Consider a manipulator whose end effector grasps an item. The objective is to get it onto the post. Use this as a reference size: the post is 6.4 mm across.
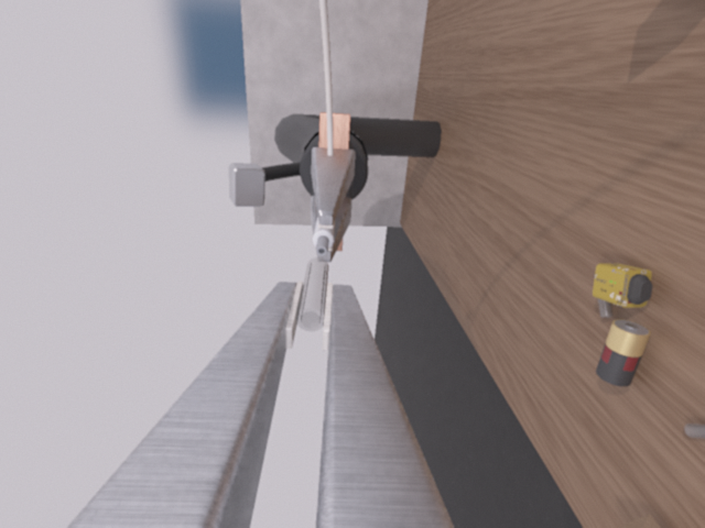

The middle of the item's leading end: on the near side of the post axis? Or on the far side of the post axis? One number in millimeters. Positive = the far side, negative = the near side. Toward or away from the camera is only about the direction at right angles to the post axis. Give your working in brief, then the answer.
Leading end at (317,266), post at (321,251)
Gap along the axis ≈ 26.0 mm
Pushed straight on, it lands at (321,244)
Its miss has a component of 6.5 px to the near side
Scale that way ≈ 1.85 px/mm
Offset = 6.5 / 1.85 = 3.5 mm
=> -3.5

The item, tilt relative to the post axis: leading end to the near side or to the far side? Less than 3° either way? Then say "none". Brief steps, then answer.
If it were straight, the item would be seen about 26° from end-on
It's seen about 26° from end-on
Its back end leans 26 - 26 = 0°
=> none

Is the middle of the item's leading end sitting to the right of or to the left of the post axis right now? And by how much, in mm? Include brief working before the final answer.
Leading end at (317,266), post at (321,251)
Gap along the axis ≈ 26.0 mm
Pushed straight on, it lands at (321,244)
Its miss has a component of 1.3 px left
Scale that way ≈ 2.01 px/mm
Offset = 1.3 / 2.01 = 0.6 mm
=> left, 0.6 mm

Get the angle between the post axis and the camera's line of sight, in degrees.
23°

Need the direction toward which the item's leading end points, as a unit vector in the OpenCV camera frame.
[-0.02, -0.43, 0.90]

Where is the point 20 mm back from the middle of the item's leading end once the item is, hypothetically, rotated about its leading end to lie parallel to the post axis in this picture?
(314,289)

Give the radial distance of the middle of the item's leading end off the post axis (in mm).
3.6 mm
